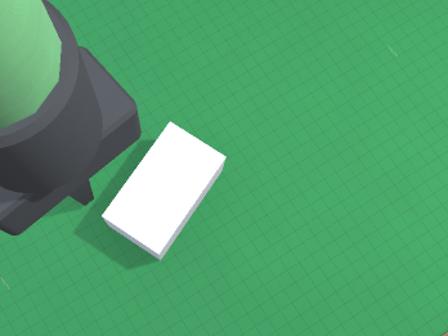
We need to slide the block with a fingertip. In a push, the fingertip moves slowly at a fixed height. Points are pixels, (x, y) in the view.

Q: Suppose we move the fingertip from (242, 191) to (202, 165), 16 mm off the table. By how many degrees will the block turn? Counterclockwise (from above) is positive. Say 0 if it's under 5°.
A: 17
